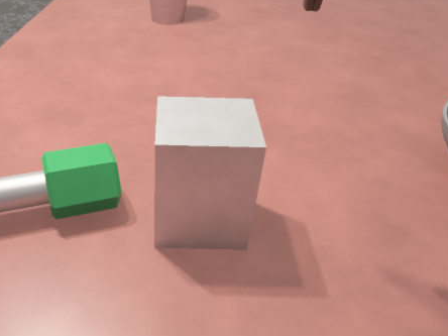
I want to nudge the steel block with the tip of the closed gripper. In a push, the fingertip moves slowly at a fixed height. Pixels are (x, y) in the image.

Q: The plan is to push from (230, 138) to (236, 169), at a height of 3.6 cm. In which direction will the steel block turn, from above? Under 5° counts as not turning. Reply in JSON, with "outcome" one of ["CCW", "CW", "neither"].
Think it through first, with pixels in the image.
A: In the image, it goes mostly down.
The center of mass is at (202, 174). Projected to the push's height, it's at (202, 181).
The push's line passes right of the center of mass.
Pushing down, right of the center of mass, turns it clockwise.
Answer: {"outcome": "CW"}
